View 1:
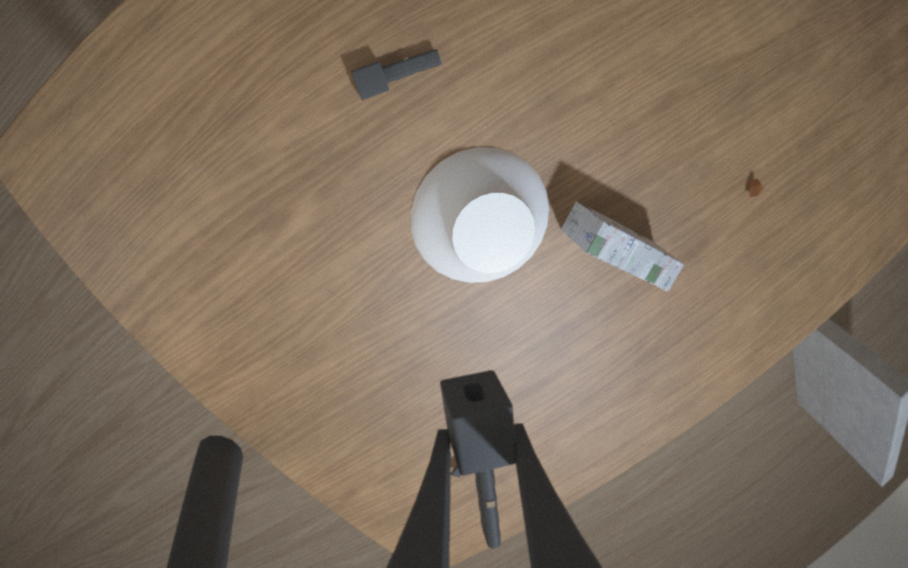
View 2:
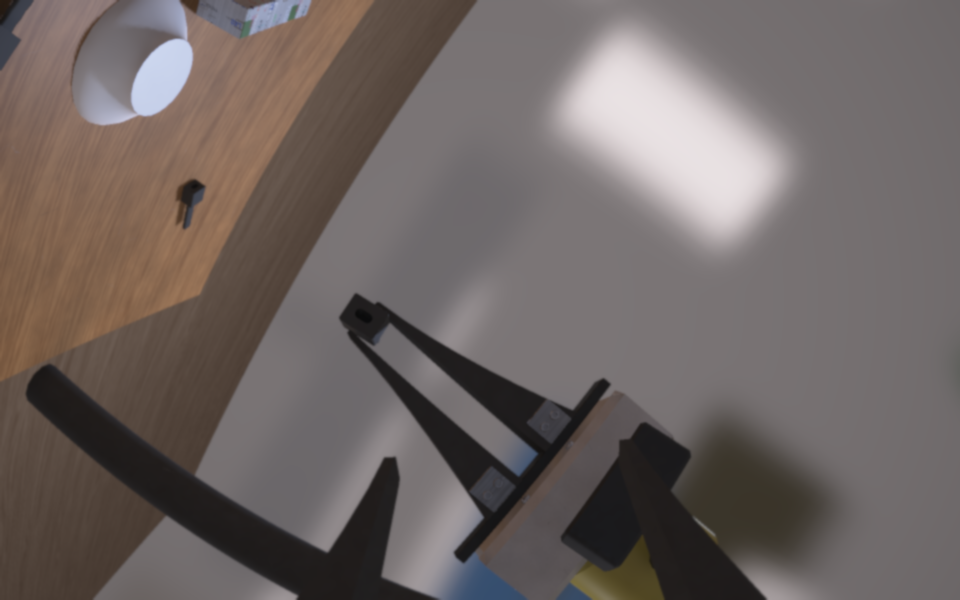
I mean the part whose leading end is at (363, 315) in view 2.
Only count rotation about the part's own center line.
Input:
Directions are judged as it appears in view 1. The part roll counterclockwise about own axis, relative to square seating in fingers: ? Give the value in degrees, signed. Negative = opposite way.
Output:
10.6
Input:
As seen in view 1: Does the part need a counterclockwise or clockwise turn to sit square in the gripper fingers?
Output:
clockwise
